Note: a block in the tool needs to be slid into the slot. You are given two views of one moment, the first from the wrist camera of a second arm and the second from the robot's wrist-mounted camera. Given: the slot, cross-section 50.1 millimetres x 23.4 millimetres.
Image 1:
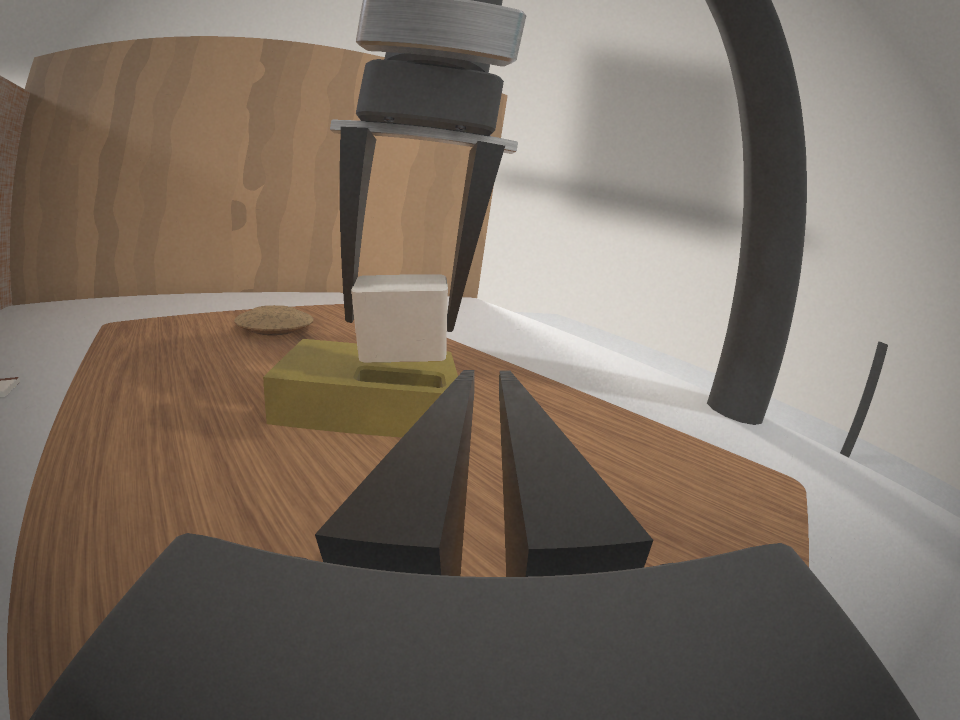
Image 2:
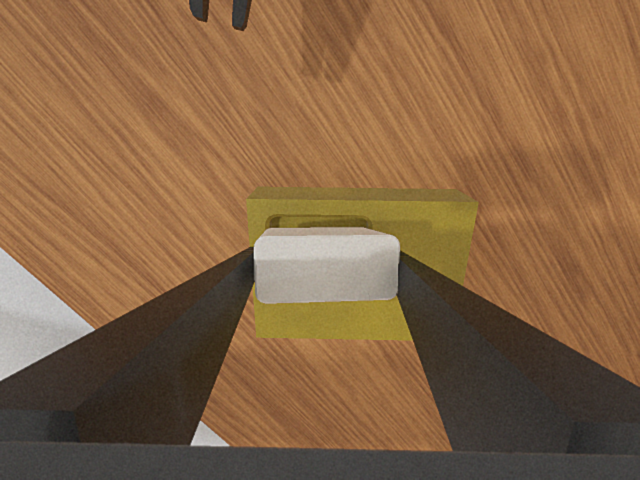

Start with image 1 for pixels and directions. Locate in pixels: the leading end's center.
(402, 351)
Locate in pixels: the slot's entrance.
(400, 376)
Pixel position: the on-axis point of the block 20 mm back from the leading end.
(401, 320)
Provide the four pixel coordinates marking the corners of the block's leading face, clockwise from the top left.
(364, 343), (443, 341), (445, 361), (359, 362)
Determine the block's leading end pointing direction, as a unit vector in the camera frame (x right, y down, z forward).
[-0.07, 0.83, 0.55]
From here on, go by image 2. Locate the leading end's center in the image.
(317, 251)
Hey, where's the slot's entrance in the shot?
(318, 240)
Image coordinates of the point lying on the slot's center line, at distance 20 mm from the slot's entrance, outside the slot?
(317, 256)
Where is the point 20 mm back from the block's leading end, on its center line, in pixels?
(321, 258)
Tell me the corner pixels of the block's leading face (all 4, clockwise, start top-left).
(264, 229), (367, 228), (367, 273), (265, 275)
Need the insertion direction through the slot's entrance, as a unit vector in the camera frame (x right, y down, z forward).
[0.02, -0.36, 0.93]
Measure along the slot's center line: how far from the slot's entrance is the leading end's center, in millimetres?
15.0 mm
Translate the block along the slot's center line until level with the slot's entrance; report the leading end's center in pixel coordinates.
(317, 240)
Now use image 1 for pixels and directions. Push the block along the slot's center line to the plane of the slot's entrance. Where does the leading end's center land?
(400, 376)
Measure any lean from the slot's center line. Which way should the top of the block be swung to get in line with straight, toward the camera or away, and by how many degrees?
Away from the camera, 15.2°
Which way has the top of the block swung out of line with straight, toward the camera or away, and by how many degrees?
Toward the camera, 15.2°
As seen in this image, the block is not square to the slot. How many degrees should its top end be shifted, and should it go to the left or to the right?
6.8 degrees, to the right
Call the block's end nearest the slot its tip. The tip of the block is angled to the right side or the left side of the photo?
It is angled to the right side.
